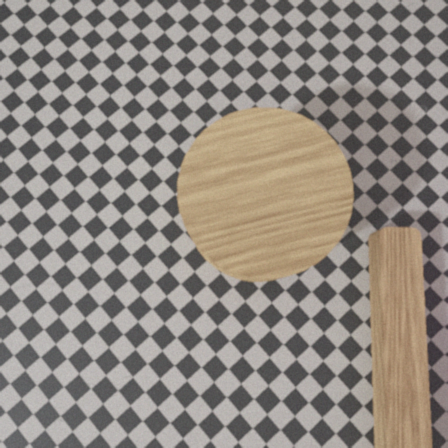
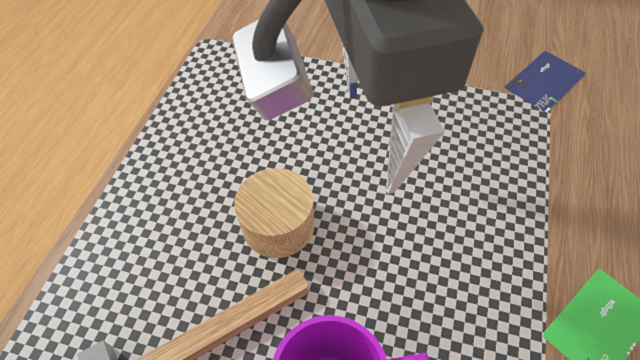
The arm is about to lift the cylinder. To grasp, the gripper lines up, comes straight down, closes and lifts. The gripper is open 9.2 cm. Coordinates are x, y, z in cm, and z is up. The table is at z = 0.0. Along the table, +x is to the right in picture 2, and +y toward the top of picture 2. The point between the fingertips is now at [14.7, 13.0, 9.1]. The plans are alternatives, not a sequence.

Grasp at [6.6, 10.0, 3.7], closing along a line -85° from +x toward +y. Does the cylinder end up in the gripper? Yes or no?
Yes

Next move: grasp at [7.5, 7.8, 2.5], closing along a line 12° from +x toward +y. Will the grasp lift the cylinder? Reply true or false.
false

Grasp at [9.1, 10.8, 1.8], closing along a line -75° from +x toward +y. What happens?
It slips out as the fingers close.

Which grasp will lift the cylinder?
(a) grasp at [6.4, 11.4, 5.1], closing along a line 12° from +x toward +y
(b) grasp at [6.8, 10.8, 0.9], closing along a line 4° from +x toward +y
(b)

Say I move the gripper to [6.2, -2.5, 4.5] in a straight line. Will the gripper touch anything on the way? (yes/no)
yes

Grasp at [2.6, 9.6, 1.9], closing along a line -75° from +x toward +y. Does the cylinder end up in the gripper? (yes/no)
no

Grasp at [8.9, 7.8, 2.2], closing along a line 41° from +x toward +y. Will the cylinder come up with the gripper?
No.

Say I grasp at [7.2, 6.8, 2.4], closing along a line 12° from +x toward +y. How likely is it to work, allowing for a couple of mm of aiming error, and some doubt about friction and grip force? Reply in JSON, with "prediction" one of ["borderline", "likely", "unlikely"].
{"prediction": "unlikely"}
